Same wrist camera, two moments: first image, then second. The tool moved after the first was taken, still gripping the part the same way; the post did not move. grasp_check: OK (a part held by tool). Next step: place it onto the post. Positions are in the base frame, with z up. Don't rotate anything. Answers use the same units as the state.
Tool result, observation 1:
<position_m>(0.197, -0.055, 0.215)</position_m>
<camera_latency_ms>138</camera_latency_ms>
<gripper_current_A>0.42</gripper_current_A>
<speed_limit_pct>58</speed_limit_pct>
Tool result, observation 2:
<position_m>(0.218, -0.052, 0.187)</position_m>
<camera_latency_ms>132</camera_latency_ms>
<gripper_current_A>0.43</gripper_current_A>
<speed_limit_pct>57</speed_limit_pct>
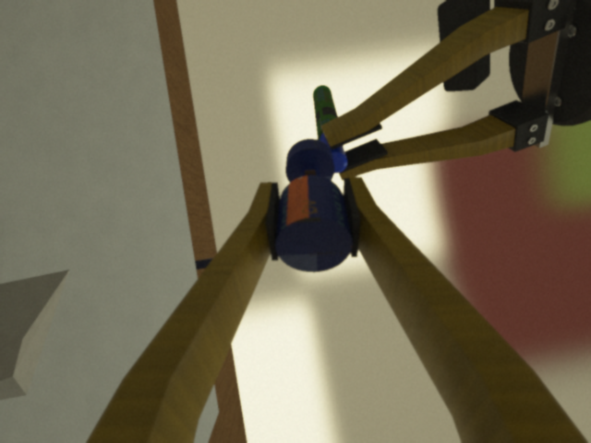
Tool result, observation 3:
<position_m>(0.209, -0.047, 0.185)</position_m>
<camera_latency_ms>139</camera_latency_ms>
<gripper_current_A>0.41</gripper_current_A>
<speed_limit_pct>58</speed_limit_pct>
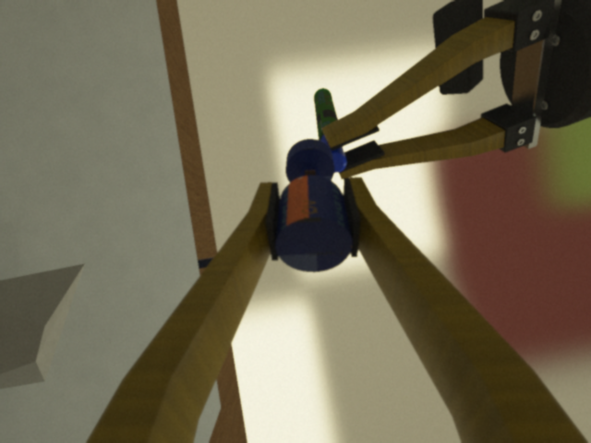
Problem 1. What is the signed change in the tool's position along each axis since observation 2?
(-0.009, 0.005, -0.002)
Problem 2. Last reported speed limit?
58%
